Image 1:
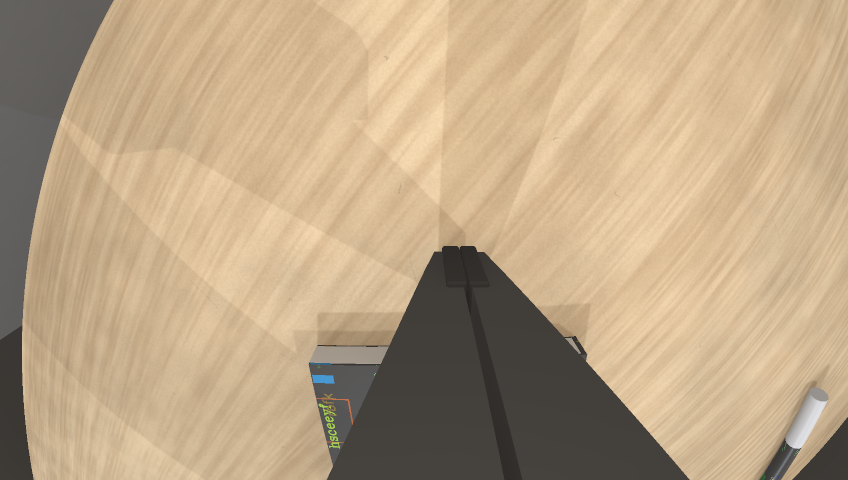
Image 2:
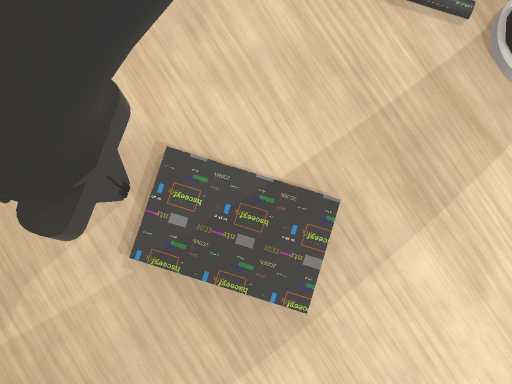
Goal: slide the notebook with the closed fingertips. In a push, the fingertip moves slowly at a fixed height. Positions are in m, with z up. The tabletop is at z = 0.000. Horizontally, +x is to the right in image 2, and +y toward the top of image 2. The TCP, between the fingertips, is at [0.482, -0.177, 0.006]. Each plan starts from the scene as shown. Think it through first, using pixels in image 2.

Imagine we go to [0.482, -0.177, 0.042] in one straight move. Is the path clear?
Path of the gripper's tip: [117, 188] to [108, 181]
Height above the table: 0.006 m to 0.042 m
Nothing is in the way.
Answer: Yes.

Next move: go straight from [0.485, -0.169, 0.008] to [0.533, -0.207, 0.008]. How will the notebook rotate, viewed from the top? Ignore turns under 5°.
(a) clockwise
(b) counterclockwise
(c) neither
Center of mass: [235, 229]
Path: [120, 178] to [178, 224]
Looking along the push, its line passes 0.026 m right of the center of mass.
Pushing on the right turns it counterclockwise.
Answer: b

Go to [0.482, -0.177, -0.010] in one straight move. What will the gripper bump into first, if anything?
Path of the gripper's tip: [117, 188] to [121, 191]
Height above the table: 0.006 m to -0.010 m
After 0.007 m, a finger hits the table at [110, 180].
Answer: The table

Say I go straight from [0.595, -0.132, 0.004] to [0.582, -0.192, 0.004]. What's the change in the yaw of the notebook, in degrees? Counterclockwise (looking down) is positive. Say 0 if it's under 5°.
Center of mass: [235, 229]
Path: [256, 134] to [240, 207]
The line of the push goes through the center of mass.
That leaves almost no lever to turn it.
Answer: 0

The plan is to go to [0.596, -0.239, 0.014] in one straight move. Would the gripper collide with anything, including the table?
Path of the gripper's tip: [117, 188] to [257, 264]
Height above the table: 0.006 m to 0.014 m
After 0.019 m, a finger hits the notebook at [149, 197].
Answer: Yes
